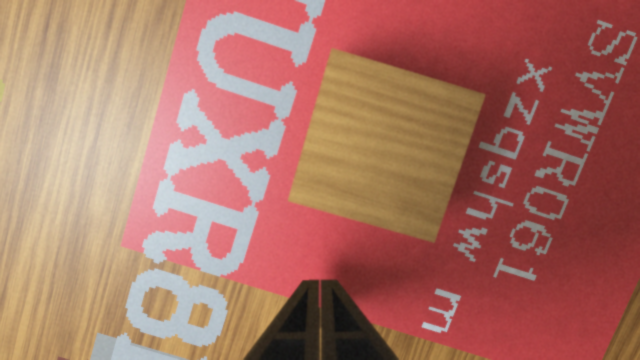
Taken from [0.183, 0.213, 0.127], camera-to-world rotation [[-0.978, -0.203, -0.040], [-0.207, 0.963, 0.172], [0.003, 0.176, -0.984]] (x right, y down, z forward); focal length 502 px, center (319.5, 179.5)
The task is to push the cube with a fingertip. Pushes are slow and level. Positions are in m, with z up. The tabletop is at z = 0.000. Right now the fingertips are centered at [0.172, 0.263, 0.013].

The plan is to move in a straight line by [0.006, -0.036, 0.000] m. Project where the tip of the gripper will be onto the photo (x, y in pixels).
[326, 158]

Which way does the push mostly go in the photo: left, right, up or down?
up

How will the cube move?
It slides, and turns clockwise by about 15° (seen from above).
